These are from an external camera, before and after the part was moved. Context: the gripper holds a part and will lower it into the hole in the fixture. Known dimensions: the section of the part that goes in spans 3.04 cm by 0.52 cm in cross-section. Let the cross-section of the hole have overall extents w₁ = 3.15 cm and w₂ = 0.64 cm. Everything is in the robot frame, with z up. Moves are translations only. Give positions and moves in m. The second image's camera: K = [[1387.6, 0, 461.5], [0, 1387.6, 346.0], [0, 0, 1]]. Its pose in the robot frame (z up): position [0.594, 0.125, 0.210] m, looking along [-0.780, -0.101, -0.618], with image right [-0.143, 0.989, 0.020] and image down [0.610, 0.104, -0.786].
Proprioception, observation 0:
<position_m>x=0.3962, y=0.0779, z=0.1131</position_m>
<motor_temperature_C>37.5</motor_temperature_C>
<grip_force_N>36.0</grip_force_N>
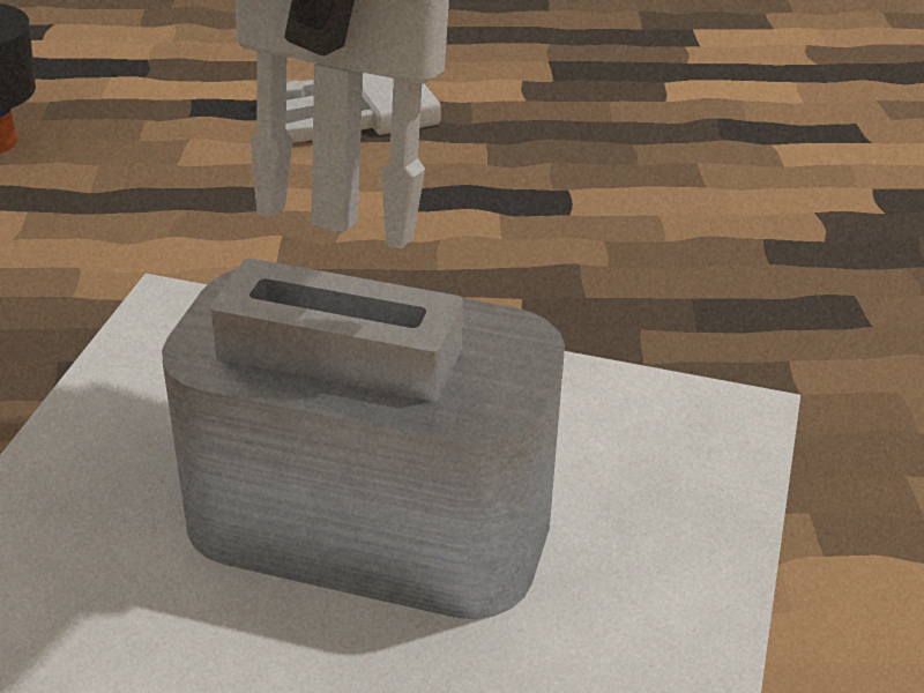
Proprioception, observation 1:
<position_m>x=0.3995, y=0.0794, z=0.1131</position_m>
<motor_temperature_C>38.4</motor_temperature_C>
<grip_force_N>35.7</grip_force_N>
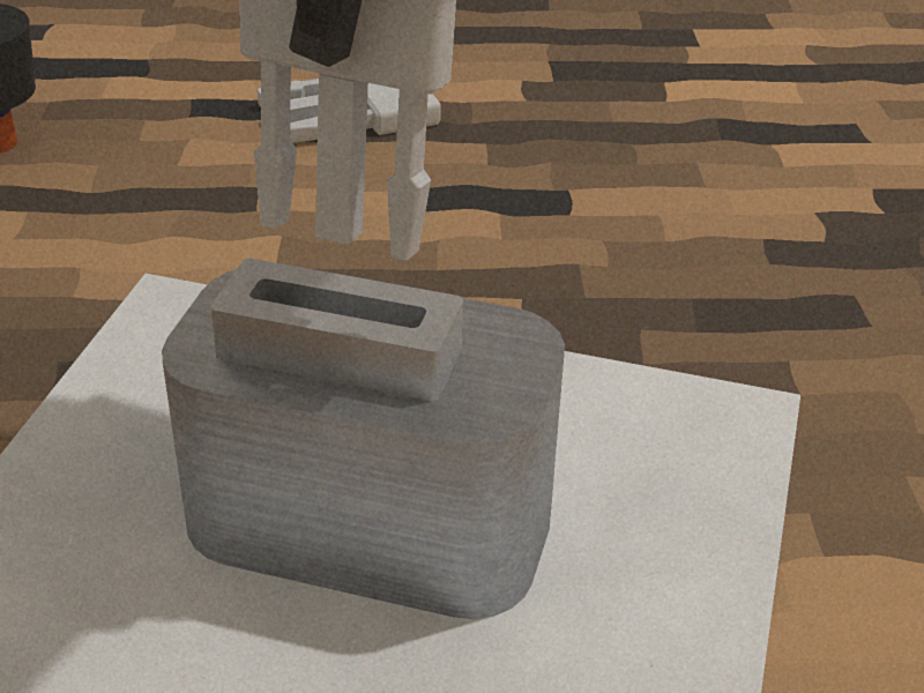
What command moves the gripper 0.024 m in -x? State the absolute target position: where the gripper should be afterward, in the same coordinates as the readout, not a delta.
x=0.3755, y=0.0794, z=0.1131

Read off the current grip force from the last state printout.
35.7 N

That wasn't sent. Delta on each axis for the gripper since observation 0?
x=0.0033, y=0.0015, z=0.0000
